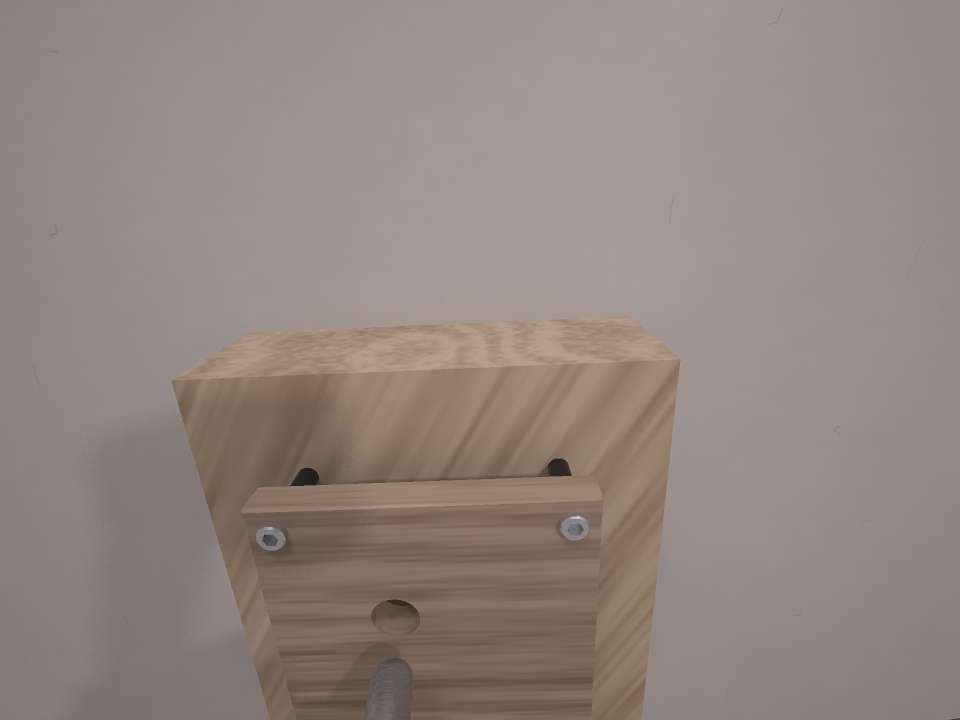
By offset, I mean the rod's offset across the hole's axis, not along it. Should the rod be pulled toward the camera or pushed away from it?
pulled
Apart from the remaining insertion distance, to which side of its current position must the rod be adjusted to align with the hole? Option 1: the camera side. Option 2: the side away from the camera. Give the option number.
1
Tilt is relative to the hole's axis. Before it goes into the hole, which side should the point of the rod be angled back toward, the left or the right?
It should be angled back toward the right.
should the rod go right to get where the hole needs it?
no
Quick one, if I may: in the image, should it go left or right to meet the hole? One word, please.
left
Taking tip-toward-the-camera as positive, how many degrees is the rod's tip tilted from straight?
5 degrees
